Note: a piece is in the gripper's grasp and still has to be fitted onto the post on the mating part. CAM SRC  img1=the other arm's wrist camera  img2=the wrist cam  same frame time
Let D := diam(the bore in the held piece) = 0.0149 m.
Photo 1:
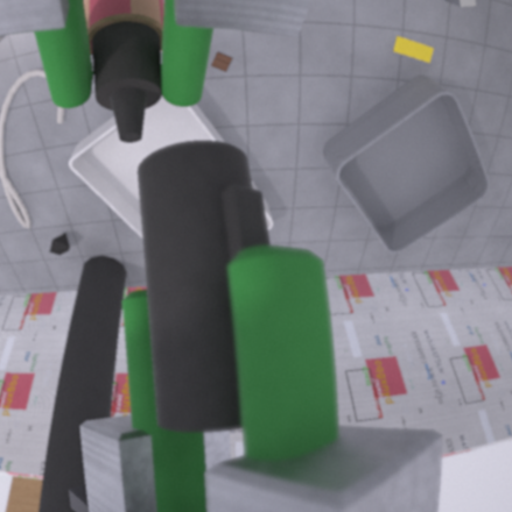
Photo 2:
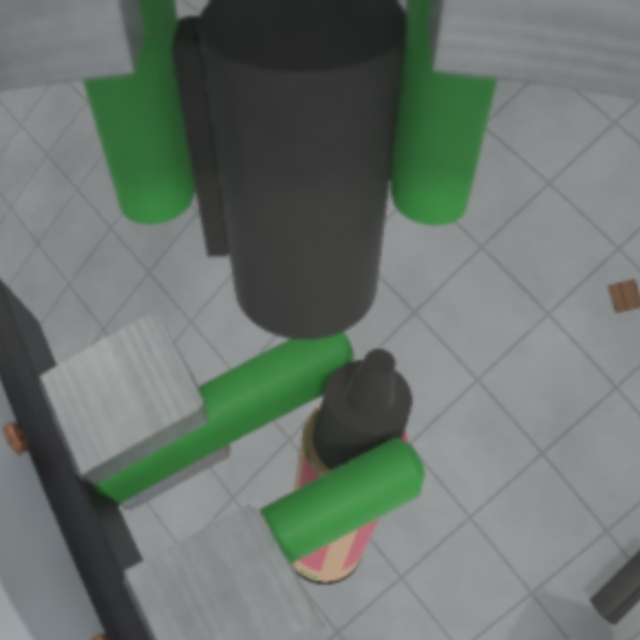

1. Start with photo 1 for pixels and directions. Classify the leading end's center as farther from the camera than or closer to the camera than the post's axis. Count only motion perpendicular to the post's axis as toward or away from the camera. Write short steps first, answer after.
Photo 1: leading end at (192, 166), post at (130, 138)
Photo 2: leading end at (305, 283), post at (380, 361)
Let g be the gap along the axis, d the offset away from photo 1's camera, and s the offset to the right in photo 1
s ≈ 10.4 mm
In photo 1 it looks 5.1 mm out along the axis: 0.9 g + 0.43 d - 0.03 s = 5.1
In photo 2 it looks -12.0 mm across the axis (right is positive): 0.67 d - 0.74 s = -12.0
Solving: g = 9.1 mm, d = -6.4 mm
So: closer

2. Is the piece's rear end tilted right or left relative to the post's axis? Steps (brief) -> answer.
Leading end at (192, 166)
30 mm back along its center line: (213, 352)
If it were straight, that would be at (205, 351)
The difference has a component of 6.0 px right
At about 6.5 px/mm, that's 6.0 / 6.5 = 0.9 mm
Its rear end leans asin(0.9 / 30) = 2° that way, so its leading end points left
So: right

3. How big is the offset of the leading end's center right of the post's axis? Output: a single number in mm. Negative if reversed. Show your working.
Leading end at (192, 166), post at (130, 138)
Gap along the axis ≈ 9.0 mm
Pushed straight on, it lands at (187, 118)
Its miss has a component of 58.4 px right
Scale that way ≈ 5.62 px/mm
Offset = 58.4 / 5.62 = 10.4 mm
So: 10.4

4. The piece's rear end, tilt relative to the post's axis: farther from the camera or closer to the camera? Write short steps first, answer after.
If it were straight, the piece would be seen about 69° from end-on
It's seen about 64° from end-on
Its rear end leans 69 - 64 = 5° closer to the camera, so its leading end points farther from the camera
So: closer
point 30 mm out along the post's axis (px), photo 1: (139, 299)
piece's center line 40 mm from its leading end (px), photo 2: (302, 17)
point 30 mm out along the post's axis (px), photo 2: (427, 207)
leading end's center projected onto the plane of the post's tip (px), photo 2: (300, 324)
